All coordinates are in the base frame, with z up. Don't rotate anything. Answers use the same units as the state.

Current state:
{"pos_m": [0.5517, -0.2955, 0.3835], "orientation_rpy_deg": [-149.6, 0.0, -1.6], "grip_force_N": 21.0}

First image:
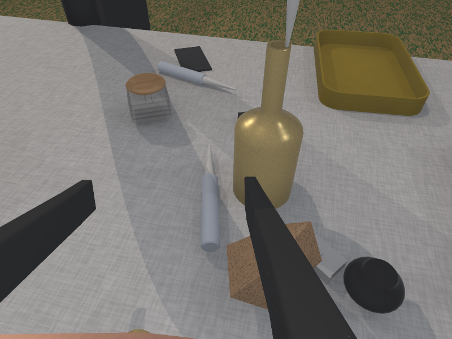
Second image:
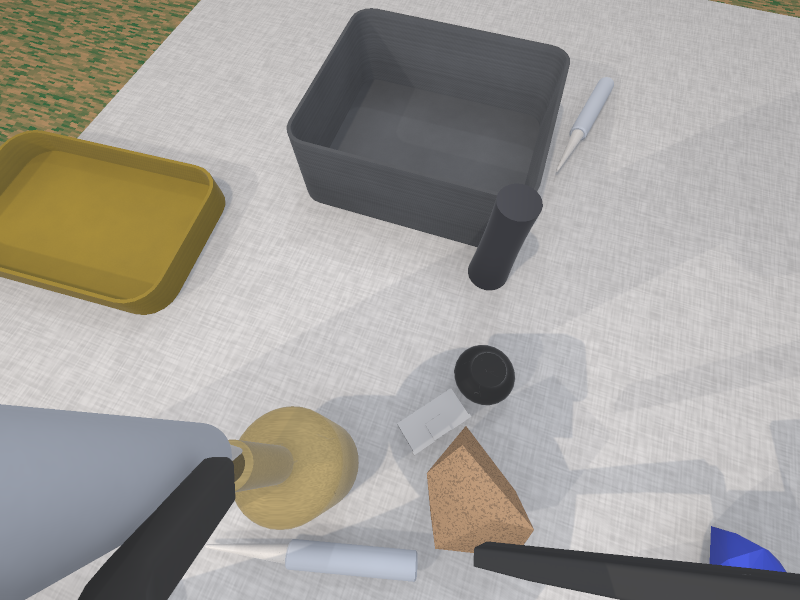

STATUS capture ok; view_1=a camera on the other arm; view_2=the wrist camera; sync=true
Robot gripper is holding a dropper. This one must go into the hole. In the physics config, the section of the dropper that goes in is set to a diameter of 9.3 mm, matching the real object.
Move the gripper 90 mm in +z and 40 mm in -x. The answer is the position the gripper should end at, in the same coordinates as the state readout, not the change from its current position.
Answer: [0.5117, -0.2955, 0.4735]
